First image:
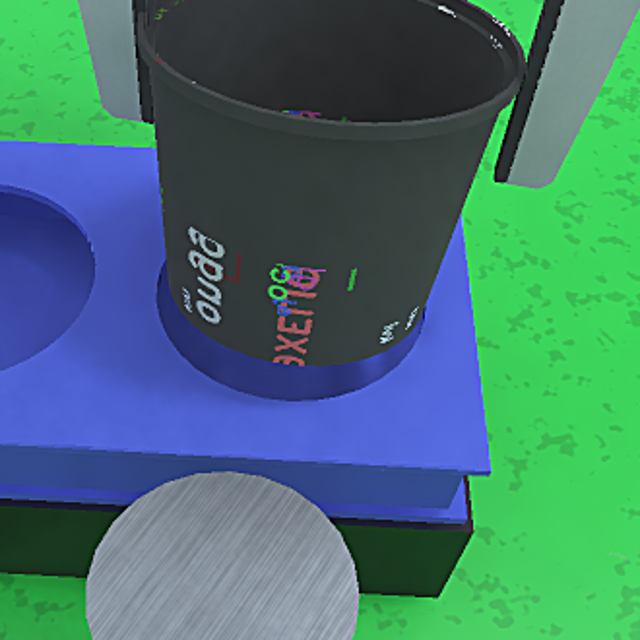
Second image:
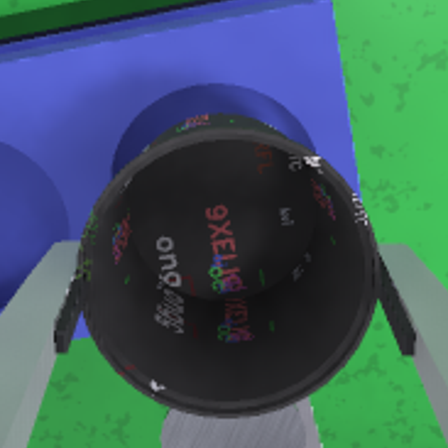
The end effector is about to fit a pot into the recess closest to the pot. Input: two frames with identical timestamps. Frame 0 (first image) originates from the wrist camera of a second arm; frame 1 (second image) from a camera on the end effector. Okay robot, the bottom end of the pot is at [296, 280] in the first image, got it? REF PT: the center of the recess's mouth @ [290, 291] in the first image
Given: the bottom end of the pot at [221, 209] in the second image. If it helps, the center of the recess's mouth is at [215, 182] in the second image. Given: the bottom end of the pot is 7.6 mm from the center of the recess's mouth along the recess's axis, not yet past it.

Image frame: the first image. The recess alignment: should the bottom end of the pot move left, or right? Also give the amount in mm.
Left, 1 mm

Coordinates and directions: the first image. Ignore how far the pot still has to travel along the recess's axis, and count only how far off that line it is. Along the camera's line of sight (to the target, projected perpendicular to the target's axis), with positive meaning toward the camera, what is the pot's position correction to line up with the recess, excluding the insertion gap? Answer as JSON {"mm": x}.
{"mm": -4}

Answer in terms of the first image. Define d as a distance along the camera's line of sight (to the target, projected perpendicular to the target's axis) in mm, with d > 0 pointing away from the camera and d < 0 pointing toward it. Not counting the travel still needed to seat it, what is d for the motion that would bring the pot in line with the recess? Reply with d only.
4

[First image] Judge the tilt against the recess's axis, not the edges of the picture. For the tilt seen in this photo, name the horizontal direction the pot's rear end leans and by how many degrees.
Right, 2°

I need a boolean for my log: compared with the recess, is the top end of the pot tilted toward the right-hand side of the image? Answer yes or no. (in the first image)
yes

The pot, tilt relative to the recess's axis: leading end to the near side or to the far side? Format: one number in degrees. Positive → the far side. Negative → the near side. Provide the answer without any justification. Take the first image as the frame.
-11

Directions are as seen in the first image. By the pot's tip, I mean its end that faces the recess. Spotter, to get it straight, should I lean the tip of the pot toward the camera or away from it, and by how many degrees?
Away from the camera, 11°
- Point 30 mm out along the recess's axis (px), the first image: [302, 170]
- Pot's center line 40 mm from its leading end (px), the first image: [326, 70]
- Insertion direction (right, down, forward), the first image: [-0.02, 0.53, 0.85]
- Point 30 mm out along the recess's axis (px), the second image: [217, 240]
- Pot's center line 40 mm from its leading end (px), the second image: [227, 266]
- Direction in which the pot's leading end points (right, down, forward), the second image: [0.00, -0.15, 0.99]
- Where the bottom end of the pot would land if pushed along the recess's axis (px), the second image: [221, 195]
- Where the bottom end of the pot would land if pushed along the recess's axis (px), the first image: [294, 306]

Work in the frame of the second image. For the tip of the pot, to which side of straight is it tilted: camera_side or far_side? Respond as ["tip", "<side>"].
["tip", "far_side"]

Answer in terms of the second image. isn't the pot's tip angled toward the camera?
no

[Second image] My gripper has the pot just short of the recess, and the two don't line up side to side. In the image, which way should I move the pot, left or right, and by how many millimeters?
Left, 1 mm

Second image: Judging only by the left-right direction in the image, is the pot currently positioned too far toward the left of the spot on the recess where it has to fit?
No
